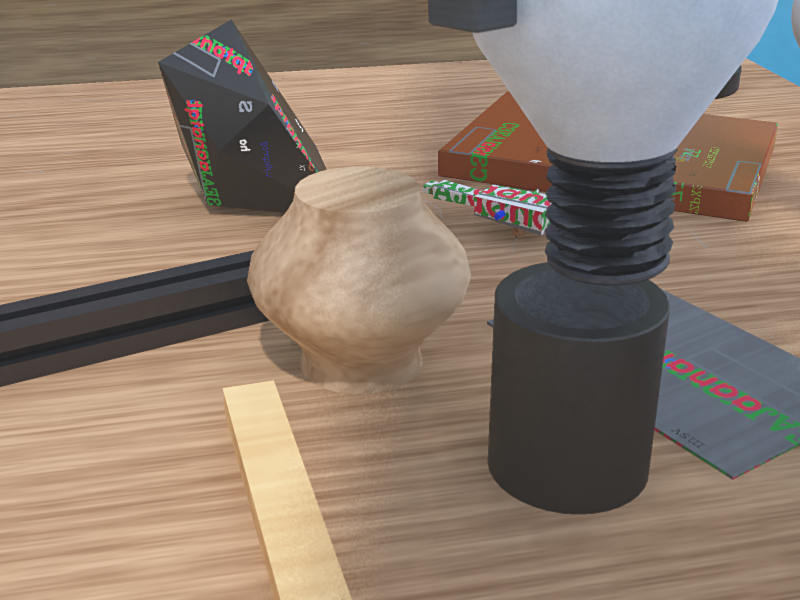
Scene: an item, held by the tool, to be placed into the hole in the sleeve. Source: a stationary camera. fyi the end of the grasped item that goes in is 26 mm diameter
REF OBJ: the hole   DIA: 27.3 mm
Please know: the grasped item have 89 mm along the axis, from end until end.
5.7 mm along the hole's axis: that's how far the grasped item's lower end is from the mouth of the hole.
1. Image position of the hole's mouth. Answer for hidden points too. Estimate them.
(581, 296)
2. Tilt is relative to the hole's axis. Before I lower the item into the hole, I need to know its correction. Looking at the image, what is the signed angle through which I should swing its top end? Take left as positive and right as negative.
-3°
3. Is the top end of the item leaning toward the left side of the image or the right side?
Left side
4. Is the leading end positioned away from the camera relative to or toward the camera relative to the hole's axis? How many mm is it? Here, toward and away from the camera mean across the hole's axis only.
away, 6.3 mm
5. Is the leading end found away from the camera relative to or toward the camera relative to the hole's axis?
away
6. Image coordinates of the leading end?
(607, 260)
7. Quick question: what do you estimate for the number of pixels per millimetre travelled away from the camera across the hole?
2.2
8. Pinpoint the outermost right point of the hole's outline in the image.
(649, 302)
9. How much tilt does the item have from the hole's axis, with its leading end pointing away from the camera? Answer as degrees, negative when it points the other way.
-1
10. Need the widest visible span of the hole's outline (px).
135 px
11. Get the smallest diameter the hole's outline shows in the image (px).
60 px
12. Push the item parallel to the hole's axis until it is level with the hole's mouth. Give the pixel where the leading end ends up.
(605, 285)
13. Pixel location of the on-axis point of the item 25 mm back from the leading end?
(611, 144)
